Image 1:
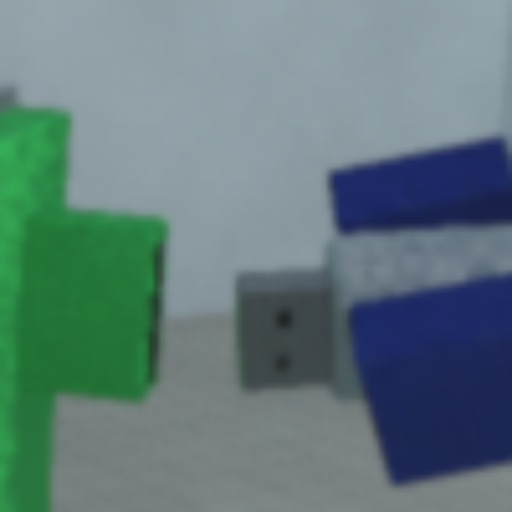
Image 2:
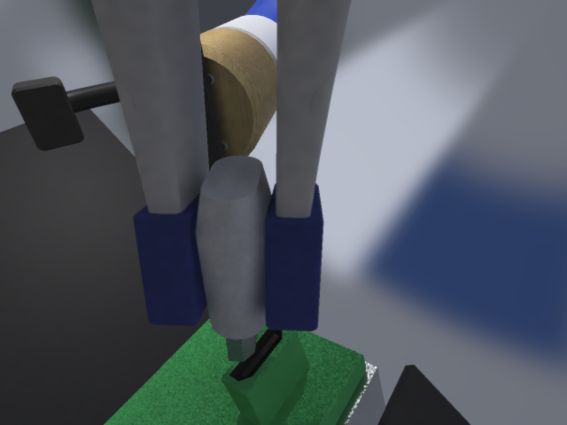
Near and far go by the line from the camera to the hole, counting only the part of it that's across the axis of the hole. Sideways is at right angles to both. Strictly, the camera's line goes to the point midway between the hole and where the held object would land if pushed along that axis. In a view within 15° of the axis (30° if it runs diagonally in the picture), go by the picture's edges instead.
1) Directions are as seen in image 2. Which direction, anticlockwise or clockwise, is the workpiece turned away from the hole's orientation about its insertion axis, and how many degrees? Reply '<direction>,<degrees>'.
anticlockwise,34
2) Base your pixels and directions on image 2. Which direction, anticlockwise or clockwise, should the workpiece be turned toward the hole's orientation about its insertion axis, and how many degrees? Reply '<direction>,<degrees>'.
clockwise,34
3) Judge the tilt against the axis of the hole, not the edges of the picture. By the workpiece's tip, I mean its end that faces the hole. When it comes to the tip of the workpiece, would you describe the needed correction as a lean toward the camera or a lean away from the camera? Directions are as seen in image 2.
Toward
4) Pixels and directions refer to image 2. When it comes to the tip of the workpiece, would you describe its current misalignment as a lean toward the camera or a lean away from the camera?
Away
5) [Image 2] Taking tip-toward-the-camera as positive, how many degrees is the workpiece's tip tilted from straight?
-8 degrees
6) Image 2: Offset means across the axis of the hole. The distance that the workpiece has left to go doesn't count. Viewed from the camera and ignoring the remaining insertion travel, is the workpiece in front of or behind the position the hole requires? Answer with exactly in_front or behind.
in_front
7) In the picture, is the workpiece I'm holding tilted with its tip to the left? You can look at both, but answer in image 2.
Yes
